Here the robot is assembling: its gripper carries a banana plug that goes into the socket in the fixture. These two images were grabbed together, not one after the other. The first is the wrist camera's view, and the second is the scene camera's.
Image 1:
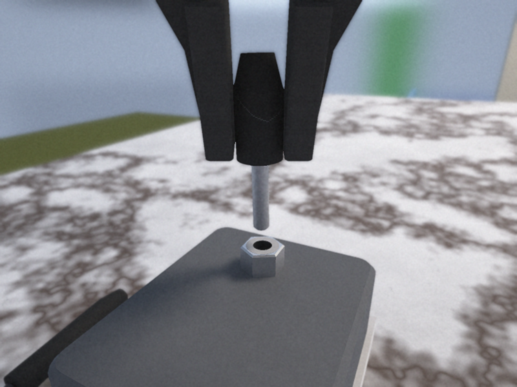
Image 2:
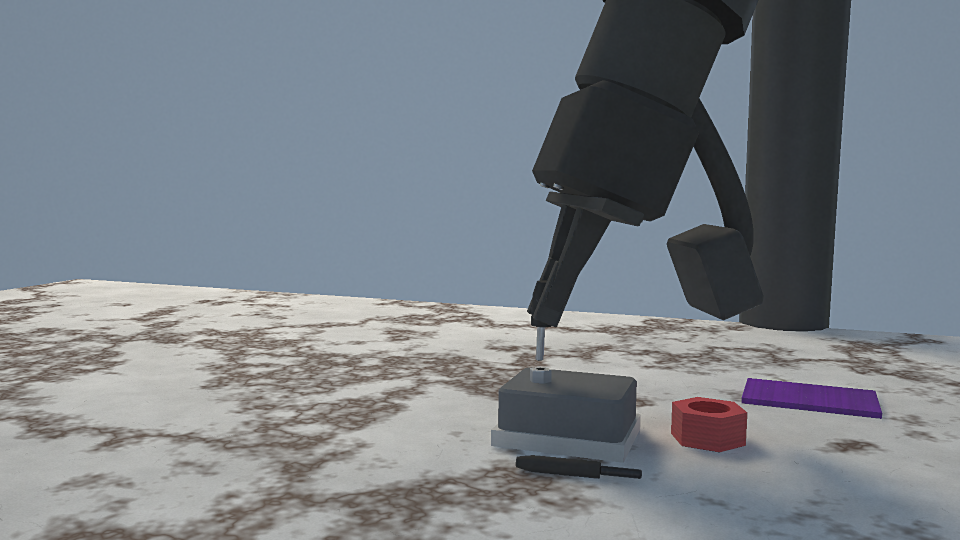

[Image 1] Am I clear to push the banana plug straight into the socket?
Not yet. Shift the banana plug 1 mm to the near side. Then push it straight in.
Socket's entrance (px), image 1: (262, 245)
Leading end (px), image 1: (261, 227)
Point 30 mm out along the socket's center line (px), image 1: (263, 125)
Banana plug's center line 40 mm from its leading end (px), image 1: (257, 52)
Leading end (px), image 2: (539, 360)
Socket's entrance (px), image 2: (540, 368)
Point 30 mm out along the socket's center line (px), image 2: (541, 310)
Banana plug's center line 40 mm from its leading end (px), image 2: (543, 281)
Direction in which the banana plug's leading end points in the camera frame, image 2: [-0.04, 0.99, 0.14]
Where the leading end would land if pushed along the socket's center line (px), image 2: (539, 369)
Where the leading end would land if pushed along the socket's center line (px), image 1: (261, 243)
